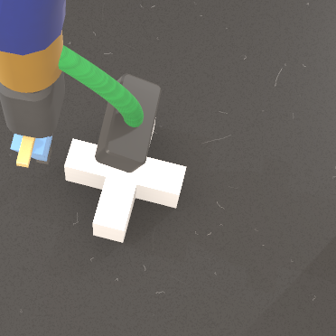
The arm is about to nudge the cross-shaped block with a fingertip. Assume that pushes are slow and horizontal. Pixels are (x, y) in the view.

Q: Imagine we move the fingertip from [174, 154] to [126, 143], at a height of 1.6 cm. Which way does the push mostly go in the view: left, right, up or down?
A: left

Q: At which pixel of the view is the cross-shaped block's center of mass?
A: [124, 173]

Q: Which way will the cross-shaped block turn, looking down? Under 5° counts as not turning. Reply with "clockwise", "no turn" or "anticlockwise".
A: anticlockwise
